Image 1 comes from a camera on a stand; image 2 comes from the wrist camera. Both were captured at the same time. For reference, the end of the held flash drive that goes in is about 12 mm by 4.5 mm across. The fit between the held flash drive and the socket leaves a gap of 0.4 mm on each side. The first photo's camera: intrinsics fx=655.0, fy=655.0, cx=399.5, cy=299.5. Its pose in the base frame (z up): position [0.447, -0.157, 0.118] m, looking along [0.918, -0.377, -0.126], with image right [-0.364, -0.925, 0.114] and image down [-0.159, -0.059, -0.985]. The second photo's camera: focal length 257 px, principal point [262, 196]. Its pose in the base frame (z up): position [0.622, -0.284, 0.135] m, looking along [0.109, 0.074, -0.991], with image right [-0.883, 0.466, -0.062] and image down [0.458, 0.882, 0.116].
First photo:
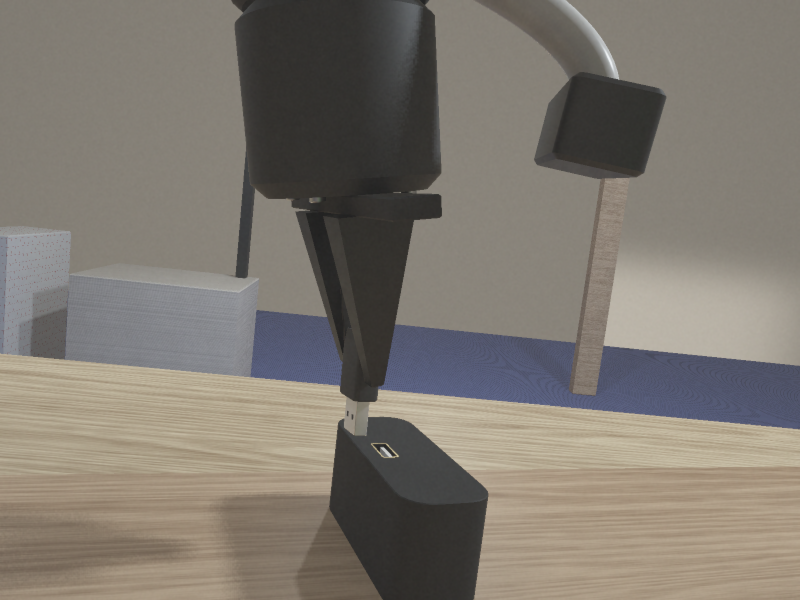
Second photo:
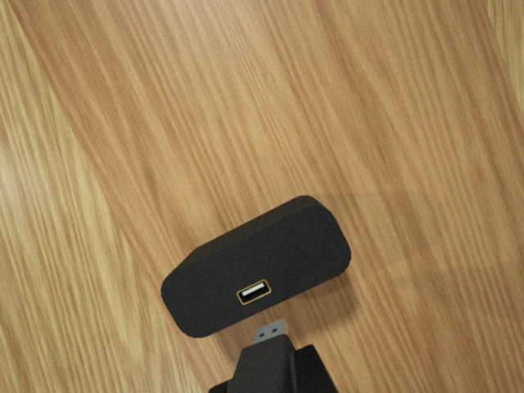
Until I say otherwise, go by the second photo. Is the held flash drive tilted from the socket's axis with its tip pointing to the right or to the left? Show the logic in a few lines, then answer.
Tip at [272, 327]
20 mm back along its center line: [264, 369]
If it were straight, that would be at [271, 368]
The difference has a component of 6.5 px to the left
At about 3.26 px/mm, that's 6.5 / 3.26 = 2.0 mm
Its rear end leans asin(2.0 / 20) = 6° that way, so its tip points to the right
Final answer: right

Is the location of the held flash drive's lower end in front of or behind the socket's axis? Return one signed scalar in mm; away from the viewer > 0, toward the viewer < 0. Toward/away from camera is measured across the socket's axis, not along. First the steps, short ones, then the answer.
The second photo: tip at [272, 327], socket at [253, 292]
The first photo: tip at [354, 431], socket at [384, 450]
Let g be the gap along the axis, d the offset away from the second photo's camera, and s the offset to the right in the second photo
s ≈ 9.0 mm
In the second photo it looks 11.2 mm out along the axis: 0.46 g + 0.88 d - 0.08 s = 11.2
In the first photo it looks 5.0 mm out along the axis: 0.94 g + 0.07 d - 0.34 s = 5.0
Solving: g = 7.9 mm, d = 9.4 mm
Final answer: 9.4

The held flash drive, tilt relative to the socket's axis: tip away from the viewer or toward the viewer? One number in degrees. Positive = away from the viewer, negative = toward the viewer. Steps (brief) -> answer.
If it were straight, the held flash drive would be seen about 34° from end-on
It's seen about 36° from end-on
Its rear end leans 36 - 34 = 2° away from the viewer, so its tip points toward the viewer
Final answer: -2
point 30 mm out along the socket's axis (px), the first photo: [394, 368]
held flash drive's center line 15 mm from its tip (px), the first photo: [358, 388]
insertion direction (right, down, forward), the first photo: [-0.11, 0.99, 0.13]
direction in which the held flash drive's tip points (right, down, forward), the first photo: [-0.09, 1.00, 0.02]
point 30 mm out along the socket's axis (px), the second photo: [244, 341]
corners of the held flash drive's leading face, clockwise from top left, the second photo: [256, 328], [284, 317], [289, 327], [262, 338]
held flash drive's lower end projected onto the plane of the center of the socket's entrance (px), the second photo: [273, 316]
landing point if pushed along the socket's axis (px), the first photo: [352, 453]
